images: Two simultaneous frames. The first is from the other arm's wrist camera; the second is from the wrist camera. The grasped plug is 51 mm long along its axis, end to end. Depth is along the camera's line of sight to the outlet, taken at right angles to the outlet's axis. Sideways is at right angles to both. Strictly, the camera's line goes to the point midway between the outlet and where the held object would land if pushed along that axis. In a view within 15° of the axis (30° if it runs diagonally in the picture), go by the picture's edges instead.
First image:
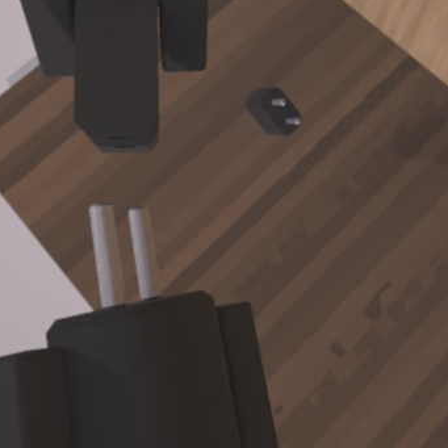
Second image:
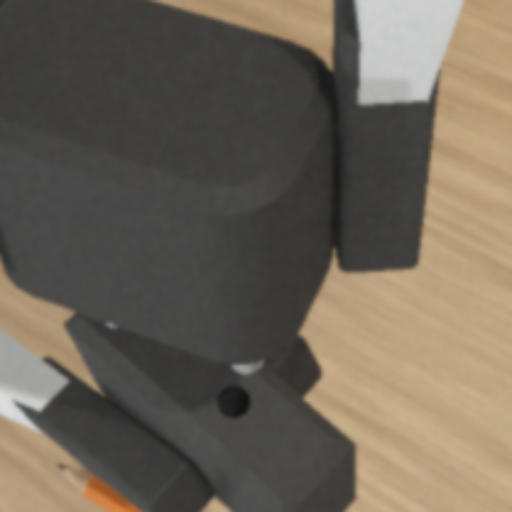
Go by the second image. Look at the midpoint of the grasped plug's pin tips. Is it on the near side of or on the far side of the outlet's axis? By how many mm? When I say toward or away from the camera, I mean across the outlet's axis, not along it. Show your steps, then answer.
The second image: tip at (182, 338), outlet at (186, 359)
The first image: tip at (120, 206), outlet at (122, 142)
Let g be the gap along the axis, d the offset away from the second image's camera, and s the offset to the right in the second image
s ≈ 0.4 mm
In the second image it looks 2.9 mm out along the axis: 0.37 g + 0.93 d = 2.9
In the first image it looks 12.8 mm out along the axis: 0.99 g - 0.09 d + 0.04 s = 12.8
Solving: g = 12.7 mm, d = -1.9 mm
=> near side, 1.9 mm
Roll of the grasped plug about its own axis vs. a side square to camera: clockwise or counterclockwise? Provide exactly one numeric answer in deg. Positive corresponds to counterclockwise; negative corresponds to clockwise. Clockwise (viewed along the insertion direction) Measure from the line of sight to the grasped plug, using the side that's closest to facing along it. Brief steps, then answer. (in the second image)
Across its tip, its midline runs from (105, 310) to (261, 366)
Square to the camera, that would run from (95, 353) to (267, 323)
So it's rolled about 33° clockwise
=> -33
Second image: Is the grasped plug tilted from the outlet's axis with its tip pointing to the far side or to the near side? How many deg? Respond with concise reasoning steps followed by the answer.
If it were straight, the grasped plug would be seen about 23° from end-on
It's seen about 32° from end-on
Its tail end leans 32 - 23 = 9° to the far side, so its tip points to the near side
=> near side, 9°
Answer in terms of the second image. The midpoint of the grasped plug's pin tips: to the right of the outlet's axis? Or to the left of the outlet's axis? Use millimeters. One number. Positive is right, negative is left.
0.4
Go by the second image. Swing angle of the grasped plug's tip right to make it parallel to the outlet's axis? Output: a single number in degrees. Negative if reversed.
5
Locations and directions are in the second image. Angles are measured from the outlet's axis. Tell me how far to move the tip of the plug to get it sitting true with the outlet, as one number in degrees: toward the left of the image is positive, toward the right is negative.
-5°
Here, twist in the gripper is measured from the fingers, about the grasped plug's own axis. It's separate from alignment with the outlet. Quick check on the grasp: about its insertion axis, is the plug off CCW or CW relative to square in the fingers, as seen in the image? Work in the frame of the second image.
CW
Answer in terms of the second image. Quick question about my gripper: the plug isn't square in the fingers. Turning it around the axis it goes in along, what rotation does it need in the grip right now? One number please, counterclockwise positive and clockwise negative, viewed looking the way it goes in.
27°
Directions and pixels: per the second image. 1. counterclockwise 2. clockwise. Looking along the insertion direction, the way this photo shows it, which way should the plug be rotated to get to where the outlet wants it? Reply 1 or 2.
2
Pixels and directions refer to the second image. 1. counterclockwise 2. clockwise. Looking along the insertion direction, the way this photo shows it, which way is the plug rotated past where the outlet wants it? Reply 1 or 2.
1
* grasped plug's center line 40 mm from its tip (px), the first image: (152, 424)
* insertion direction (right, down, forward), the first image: [-0.03, -0.97, 0.24]
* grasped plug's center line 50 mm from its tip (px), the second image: (139, 84)
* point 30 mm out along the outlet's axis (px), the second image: (156, 274)
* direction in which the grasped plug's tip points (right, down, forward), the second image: [0.00, 0.56, 0.83]
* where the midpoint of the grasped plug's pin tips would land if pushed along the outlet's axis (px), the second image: (193, 370)
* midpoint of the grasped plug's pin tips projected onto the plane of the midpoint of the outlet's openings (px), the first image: (120, 143)
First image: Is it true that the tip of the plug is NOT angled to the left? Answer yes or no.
no
